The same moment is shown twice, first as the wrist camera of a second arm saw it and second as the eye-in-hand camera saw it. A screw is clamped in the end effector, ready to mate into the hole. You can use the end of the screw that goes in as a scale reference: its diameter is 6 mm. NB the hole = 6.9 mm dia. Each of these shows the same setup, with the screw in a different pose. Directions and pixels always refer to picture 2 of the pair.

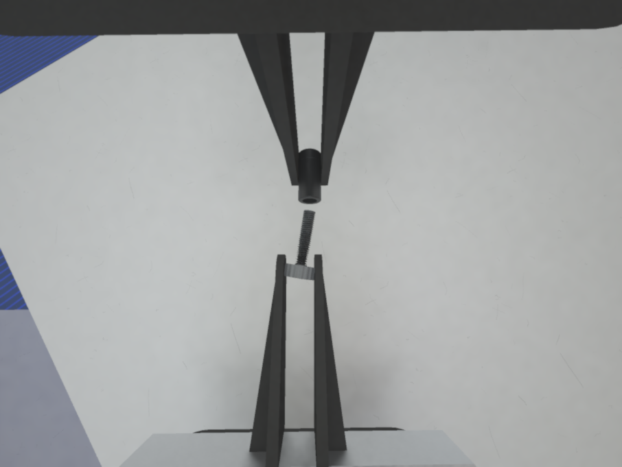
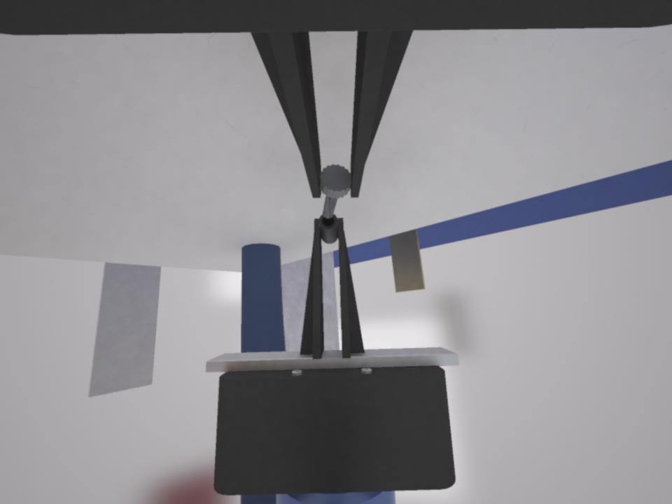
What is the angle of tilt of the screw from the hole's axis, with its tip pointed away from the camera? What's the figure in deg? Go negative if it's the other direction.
-4
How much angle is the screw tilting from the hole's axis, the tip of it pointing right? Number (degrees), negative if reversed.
-9

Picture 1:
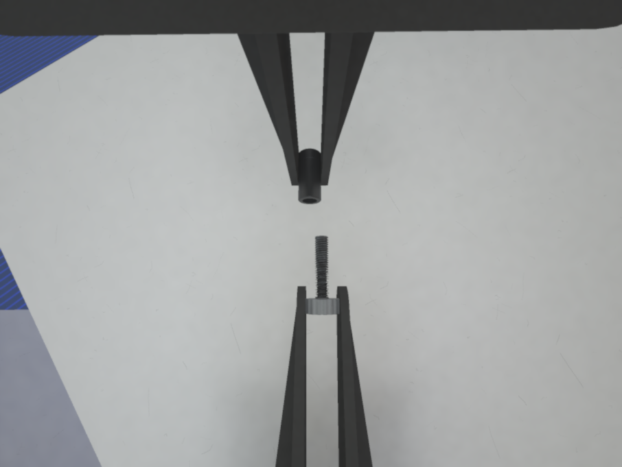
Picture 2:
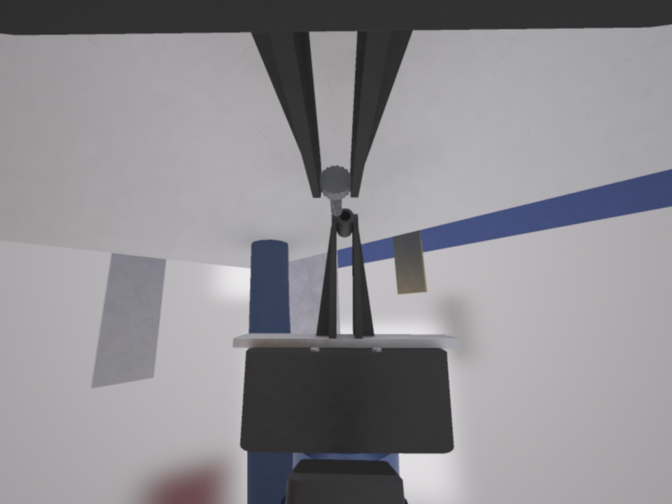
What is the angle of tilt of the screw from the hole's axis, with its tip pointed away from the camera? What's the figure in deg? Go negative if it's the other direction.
0
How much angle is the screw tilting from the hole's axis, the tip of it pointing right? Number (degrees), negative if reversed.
0

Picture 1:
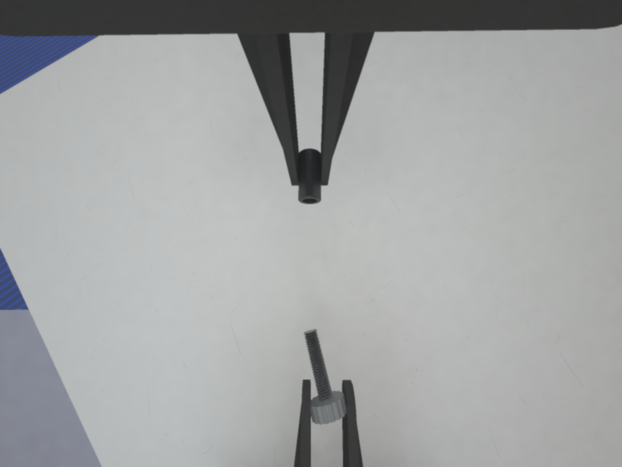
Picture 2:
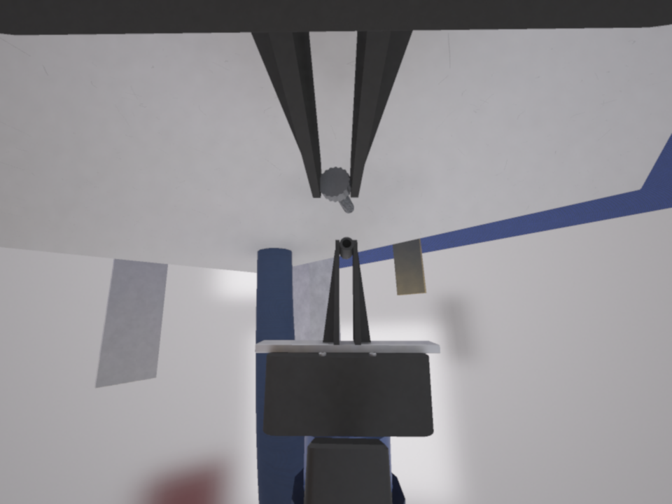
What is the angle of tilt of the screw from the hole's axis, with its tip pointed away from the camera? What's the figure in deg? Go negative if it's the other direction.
6
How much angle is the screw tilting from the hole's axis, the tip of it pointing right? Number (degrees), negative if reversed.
14
